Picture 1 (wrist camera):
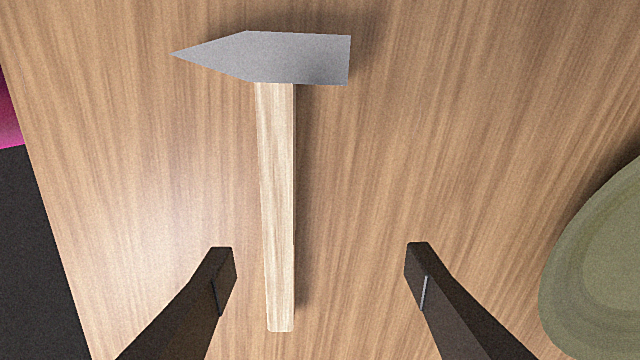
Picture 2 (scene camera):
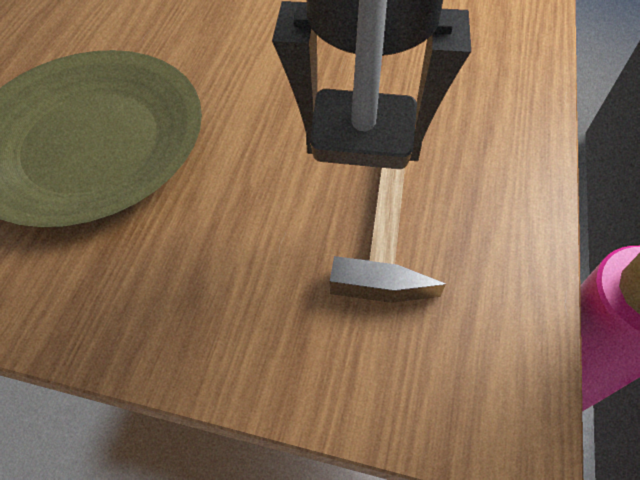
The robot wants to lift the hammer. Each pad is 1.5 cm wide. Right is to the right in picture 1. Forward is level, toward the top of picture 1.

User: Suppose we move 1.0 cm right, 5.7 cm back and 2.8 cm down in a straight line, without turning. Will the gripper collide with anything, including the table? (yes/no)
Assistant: no
